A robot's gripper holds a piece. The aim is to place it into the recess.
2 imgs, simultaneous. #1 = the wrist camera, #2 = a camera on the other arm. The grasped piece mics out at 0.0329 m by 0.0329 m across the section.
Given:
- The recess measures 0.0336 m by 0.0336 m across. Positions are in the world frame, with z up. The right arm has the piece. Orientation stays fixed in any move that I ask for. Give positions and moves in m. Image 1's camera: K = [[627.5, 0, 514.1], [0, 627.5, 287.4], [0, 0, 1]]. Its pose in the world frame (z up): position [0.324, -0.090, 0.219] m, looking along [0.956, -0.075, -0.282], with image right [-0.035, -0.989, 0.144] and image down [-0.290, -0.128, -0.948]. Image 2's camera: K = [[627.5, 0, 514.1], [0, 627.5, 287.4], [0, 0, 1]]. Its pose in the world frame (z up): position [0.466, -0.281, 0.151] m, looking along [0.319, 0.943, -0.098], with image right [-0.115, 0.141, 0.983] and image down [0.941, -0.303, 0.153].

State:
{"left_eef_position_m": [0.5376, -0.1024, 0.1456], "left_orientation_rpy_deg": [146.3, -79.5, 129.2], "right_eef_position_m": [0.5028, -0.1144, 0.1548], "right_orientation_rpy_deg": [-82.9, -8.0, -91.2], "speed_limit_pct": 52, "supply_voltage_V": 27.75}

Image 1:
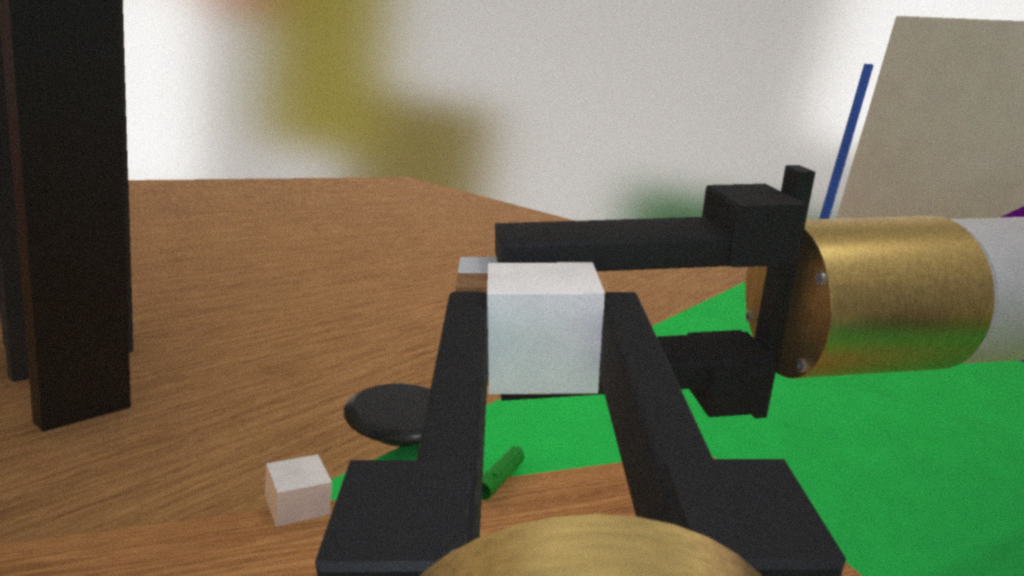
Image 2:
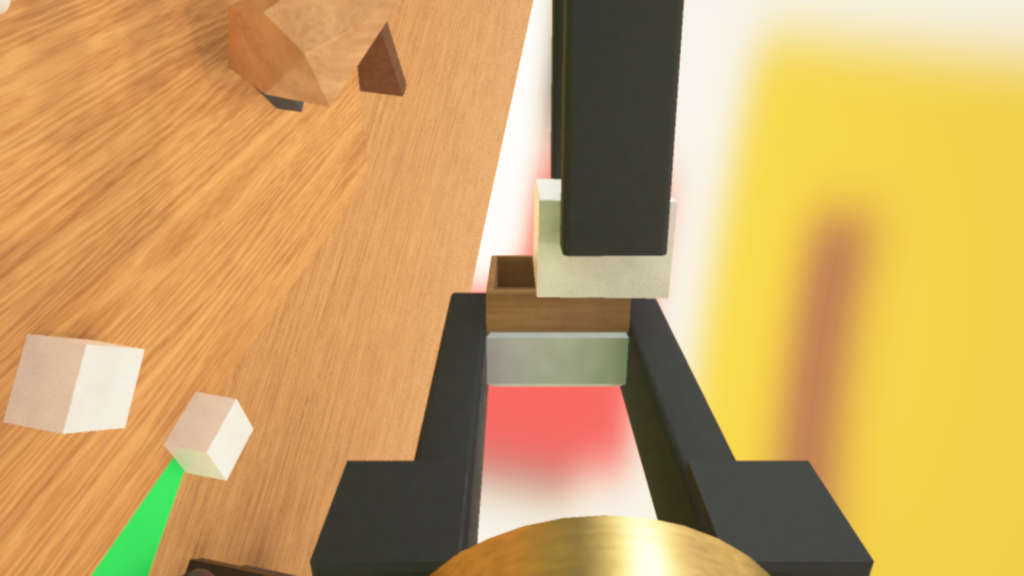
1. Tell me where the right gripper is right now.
[0.5028, -0.1144, 0.1548]

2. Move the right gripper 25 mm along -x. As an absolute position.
[0.4778, -0.1144, 0.1548]

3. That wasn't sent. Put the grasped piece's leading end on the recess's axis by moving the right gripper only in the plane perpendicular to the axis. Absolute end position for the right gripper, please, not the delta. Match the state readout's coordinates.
[0.5042, -0.1077, 0.1432]

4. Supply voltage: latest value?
27.75 V
